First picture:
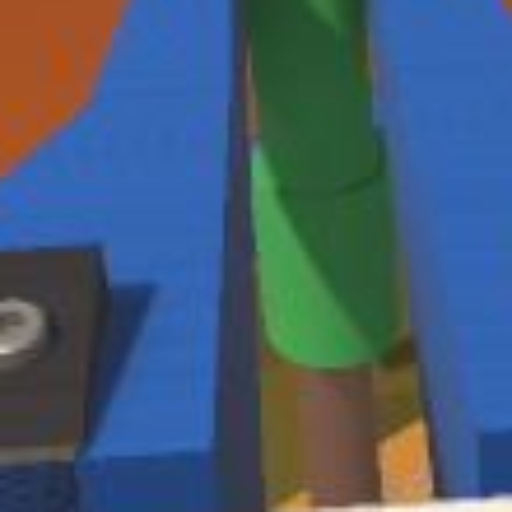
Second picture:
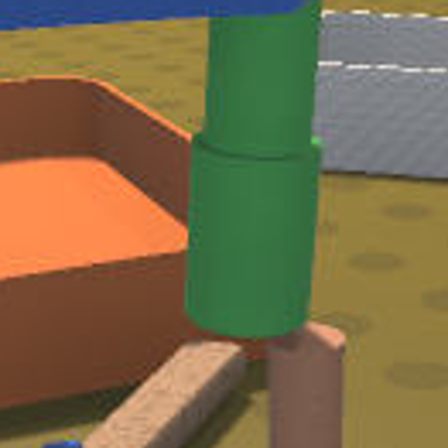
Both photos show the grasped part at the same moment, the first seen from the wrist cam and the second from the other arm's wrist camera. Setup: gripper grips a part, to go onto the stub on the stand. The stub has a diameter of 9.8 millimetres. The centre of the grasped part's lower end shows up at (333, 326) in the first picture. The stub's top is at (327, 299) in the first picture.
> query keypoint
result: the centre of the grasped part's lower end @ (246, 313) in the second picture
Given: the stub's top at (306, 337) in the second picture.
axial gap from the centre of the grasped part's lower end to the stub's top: 2.5 mm
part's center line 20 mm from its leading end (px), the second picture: (255, 164)

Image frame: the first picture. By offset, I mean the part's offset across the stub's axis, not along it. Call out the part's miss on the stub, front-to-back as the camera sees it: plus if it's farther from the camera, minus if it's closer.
-8.0 mm

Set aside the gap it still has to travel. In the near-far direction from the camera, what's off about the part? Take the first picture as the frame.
It's too near the camera.
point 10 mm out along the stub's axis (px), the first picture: (321, 234)
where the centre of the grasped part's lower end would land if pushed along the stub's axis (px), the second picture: (246, 331)

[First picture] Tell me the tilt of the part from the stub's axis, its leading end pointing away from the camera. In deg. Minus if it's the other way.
-4

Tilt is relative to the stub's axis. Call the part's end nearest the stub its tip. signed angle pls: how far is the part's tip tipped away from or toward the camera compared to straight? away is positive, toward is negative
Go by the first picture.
-4°
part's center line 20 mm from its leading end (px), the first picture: (320, 182)
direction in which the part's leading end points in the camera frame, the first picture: [0.11, 0.91, 0.40]
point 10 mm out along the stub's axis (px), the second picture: (307, 264)
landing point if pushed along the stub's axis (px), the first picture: (334, 343)
